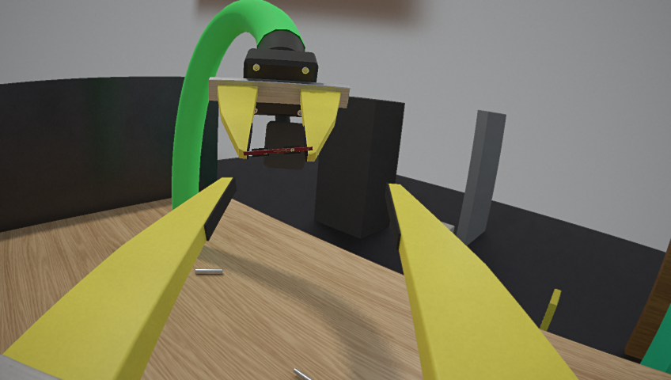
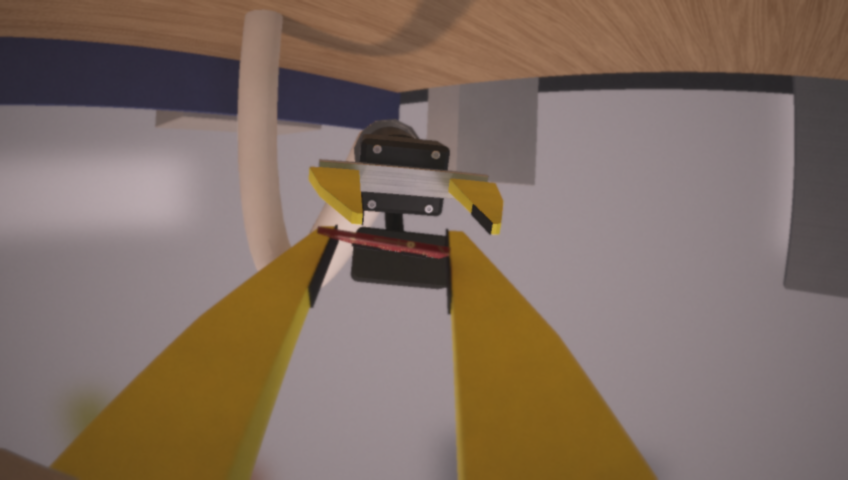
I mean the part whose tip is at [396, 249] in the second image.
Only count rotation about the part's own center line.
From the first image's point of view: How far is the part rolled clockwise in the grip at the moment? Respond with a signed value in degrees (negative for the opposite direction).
-6.9
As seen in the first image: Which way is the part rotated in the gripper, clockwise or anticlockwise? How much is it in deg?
anticlockwise, 6.9°
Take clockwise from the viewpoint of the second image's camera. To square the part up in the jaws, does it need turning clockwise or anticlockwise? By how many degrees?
anticlockwise, 6.9°
